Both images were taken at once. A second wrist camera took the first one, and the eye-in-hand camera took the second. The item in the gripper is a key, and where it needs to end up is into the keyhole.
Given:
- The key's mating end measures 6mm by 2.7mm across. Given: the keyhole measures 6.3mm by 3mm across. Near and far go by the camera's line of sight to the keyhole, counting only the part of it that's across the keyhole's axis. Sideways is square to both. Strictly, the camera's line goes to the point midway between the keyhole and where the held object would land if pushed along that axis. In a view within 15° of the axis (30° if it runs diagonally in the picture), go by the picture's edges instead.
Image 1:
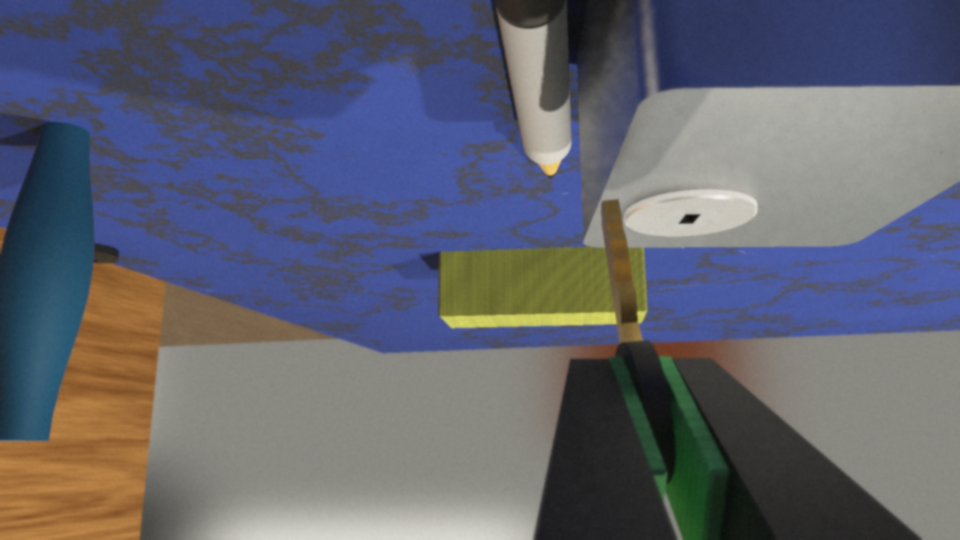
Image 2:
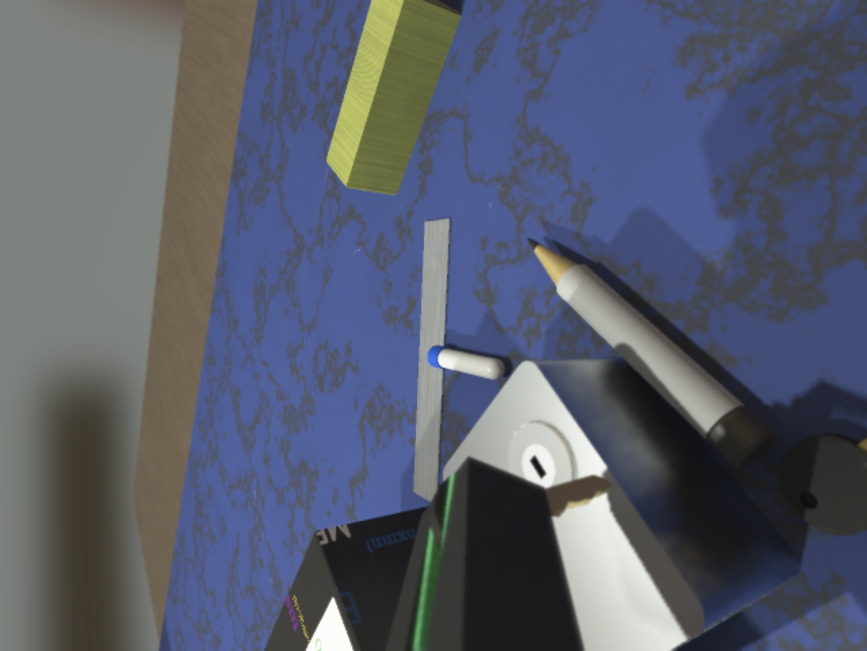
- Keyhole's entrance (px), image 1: (689, 218)
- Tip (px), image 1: (609, 201)
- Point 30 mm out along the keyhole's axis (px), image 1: (700, 377)
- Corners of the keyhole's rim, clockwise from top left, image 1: (685, 213), (701, 213), (693, 223), (677, 223)
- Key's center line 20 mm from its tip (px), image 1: (627, 318)
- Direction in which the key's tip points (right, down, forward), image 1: [-0.11, -0.97, 0.24]
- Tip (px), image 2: (607, 485)
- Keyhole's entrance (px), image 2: (538, 466)
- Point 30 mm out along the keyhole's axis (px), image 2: (449, 484)
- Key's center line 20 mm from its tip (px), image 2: (542, 505)
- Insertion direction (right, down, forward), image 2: [0.81, 0.00, 0.58]
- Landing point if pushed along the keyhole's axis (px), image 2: (613, 484)
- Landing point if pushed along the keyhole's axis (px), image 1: (609, 189)
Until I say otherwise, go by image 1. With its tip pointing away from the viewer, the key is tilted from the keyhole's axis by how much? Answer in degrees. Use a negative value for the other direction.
-1.6
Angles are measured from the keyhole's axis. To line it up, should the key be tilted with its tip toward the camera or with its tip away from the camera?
Tilt it 1.6° with its tip away from the camera.
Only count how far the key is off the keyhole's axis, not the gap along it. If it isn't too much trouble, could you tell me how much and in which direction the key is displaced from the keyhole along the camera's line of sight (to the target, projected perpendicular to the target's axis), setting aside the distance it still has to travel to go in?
20.1 mm toward the camera
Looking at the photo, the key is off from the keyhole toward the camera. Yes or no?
Yes
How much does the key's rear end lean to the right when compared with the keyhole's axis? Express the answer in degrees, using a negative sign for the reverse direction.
5.8
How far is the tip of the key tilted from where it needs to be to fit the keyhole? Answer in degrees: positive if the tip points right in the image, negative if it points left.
-5.8°
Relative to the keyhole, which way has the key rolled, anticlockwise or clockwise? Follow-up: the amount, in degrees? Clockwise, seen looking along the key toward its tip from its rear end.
0.7° clockwise
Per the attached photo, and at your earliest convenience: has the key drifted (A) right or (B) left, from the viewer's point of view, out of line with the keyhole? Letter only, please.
B
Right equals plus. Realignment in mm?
13.7 mm
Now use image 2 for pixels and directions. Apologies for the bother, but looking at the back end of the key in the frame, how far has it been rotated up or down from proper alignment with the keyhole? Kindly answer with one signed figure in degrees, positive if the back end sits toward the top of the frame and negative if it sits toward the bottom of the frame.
-2.2°
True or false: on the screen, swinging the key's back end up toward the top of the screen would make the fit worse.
False
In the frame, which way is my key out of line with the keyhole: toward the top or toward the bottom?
bottom
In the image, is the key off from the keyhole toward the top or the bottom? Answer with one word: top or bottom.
bottom
